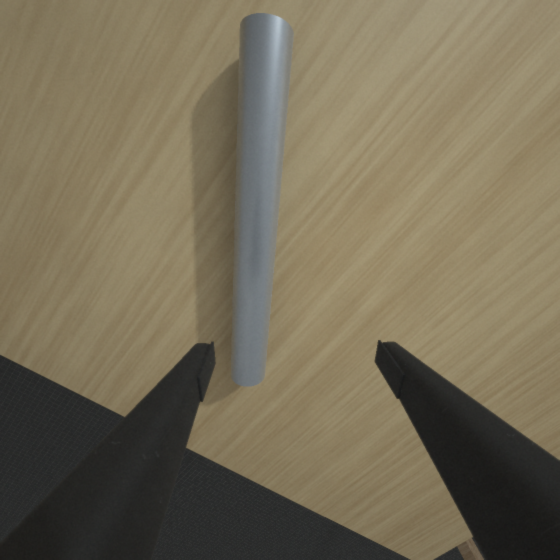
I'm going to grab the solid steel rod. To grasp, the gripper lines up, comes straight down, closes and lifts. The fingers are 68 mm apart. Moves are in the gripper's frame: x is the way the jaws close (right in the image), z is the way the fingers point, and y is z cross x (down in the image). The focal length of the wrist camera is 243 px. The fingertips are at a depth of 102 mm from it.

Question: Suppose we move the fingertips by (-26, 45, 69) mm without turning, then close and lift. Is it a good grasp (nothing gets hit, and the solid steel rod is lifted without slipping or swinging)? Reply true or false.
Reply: false

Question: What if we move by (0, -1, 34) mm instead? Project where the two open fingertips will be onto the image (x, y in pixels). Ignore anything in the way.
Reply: (228, 312) and (351, 312)

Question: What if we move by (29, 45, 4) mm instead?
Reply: (281, 422) and (415, 419)

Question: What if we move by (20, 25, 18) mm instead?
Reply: (264, 371) and (392, 369)
